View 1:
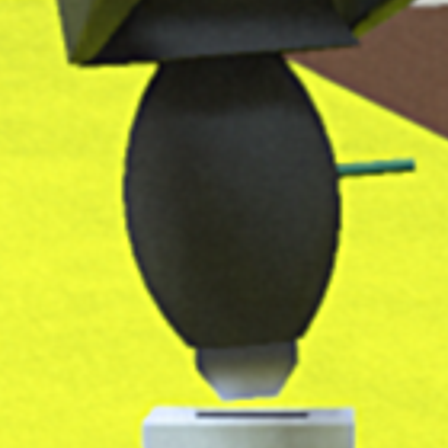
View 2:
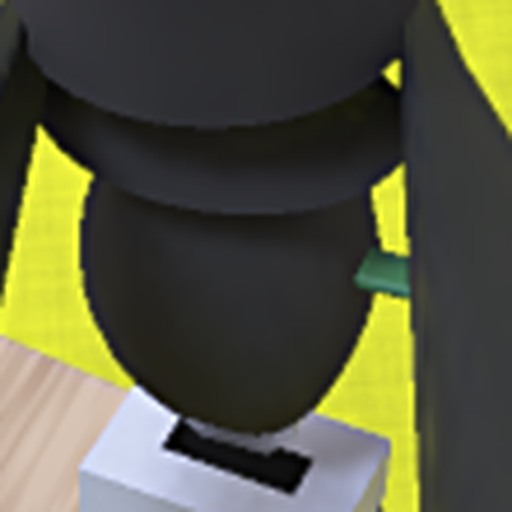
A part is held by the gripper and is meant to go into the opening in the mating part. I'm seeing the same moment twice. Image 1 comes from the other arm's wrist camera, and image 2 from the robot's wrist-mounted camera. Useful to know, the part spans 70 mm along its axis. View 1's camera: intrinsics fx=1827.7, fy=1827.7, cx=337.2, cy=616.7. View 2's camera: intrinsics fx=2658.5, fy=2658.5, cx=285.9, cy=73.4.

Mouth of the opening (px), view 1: [251, 415]
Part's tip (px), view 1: [250, 398]
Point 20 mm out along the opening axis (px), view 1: [249, 215]
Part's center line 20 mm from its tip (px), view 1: [232, 197]
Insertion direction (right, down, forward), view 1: [0.00, 0.97, 0.23]
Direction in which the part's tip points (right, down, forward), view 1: [0.08, 0.96, 0.27]
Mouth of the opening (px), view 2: [237, 453]
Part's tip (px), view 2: [238, 436]
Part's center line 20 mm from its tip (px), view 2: [229, 249]
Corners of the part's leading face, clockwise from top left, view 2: [210, 419], [276, 437], [267, 453], [201, 435]
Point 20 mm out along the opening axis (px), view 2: [252, 267]
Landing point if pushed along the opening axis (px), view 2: [237, 451]
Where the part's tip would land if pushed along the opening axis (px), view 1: [251, 415]

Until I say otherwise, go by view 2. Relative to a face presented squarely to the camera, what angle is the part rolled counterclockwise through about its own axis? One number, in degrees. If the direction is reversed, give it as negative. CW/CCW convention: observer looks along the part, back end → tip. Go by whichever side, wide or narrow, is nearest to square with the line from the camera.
-25

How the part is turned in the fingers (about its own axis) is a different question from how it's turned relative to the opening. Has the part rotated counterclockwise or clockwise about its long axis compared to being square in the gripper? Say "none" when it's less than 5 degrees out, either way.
Clockwise

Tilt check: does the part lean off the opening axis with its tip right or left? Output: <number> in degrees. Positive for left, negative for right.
-5

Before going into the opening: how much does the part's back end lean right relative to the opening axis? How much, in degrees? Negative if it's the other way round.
-5

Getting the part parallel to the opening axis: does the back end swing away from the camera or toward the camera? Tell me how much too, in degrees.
1 degree away
